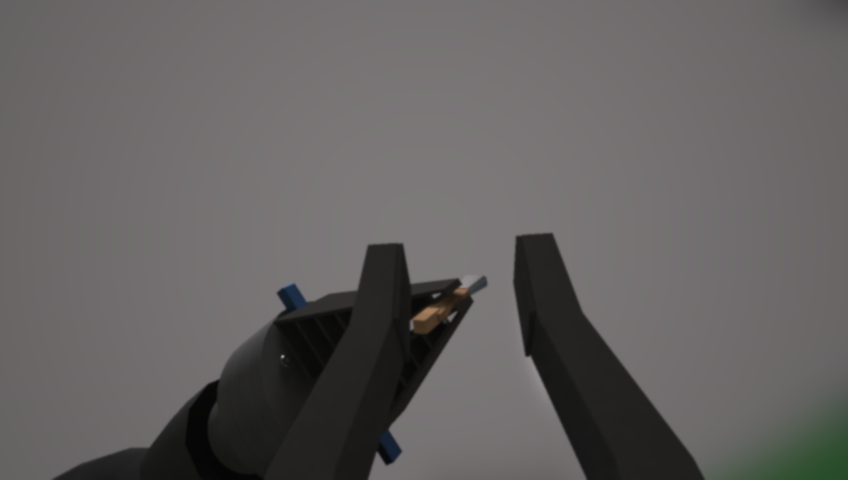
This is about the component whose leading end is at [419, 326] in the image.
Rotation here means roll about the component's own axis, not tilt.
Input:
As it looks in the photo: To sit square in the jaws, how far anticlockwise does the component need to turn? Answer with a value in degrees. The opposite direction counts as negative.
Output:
32
